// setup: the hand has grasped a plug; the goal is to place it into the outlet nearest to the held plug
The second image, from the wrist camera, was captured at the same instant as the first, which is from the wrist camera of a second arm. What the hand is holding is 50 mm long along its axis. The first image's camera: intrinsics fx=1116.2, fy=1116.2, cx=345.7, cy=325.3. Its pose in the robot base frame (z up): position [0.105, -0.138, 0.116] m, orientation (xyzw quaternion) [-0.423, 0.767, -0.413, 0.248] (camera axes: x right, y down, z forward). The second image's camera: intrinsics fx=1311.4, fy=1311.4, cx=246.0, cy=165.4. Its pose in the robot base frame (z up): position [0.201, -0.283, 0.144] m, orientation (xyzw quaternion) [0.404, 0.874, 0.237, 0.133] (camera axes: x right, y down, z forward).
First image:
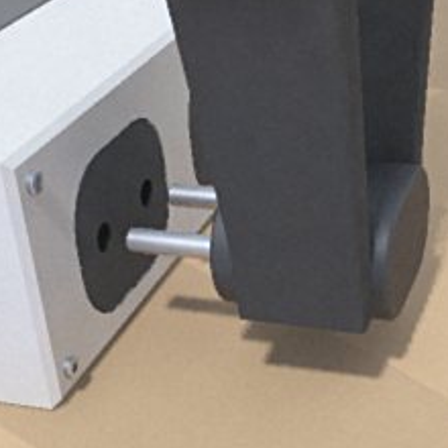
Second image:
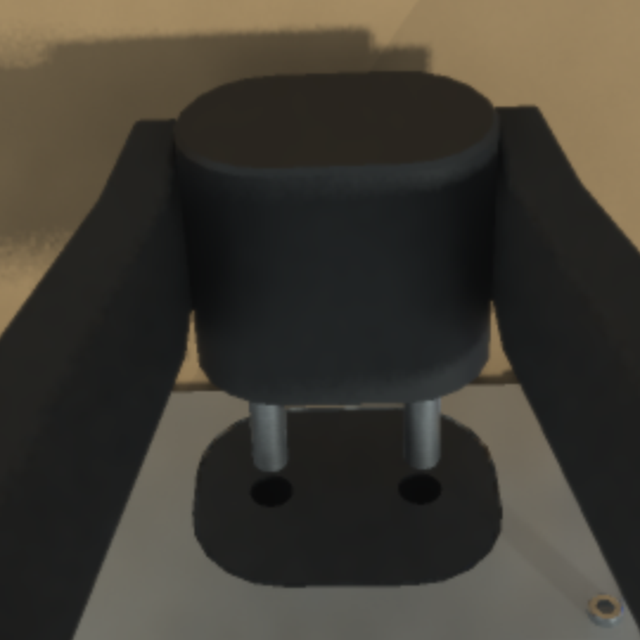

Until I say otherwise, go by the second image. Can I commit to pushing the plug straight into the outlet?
Yes. It's lined up and straight, so push it straight in.
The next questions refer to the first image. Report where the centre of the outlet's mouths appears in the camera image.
(126, 214)
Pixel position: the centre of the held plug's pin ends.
(151, 216)
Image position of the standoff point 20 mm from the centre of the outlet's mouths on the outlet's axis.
(225, 224)
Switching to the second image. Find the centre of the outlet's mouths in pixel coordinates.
(345, 489)
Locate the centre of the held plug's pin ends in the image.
(346, 461)
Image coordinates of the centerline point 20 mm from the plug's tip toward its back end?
(341, 336)
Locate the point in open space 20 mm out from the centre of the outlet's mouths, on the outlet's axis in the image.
(341, 369)
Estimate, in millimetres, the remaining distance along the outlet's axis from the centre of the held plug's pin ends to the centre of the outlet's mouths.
5.3 mm
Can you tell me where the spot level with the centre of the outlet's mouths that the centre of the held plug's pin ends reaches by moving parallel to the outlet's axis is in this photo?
(347, 491)
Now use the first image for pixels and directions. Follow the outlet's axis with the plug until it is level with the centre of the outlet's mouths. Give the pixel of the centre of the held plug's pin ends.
(125, 213)
